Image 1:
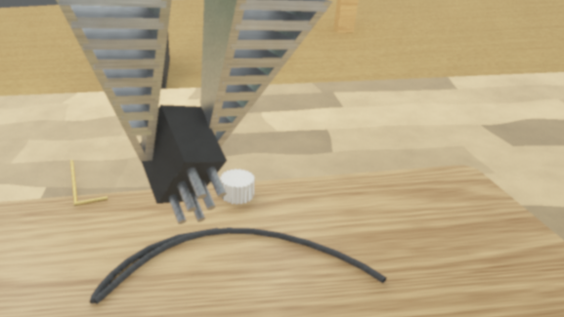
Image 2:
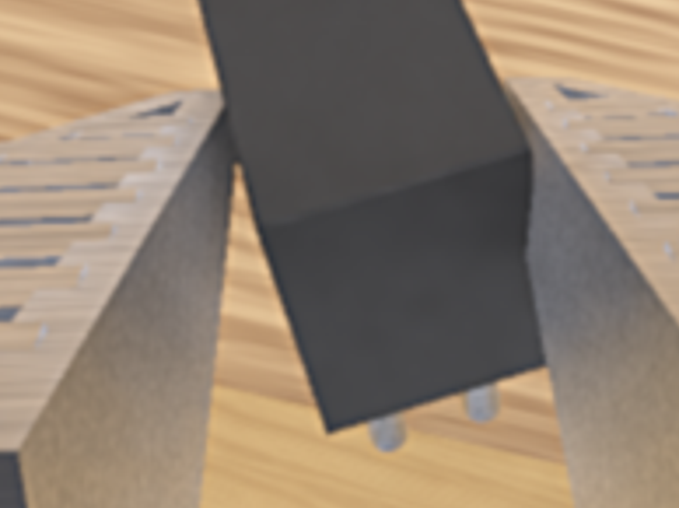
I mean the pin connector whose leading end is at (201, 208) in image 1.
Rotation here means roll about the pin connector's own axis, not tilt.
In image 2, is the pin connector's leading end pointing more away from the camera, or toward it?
away

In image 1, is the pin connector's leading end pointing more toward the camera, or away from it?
toward

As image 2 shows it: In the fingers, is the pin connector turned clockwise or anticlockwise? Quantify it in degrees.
anticlockwise, 13°
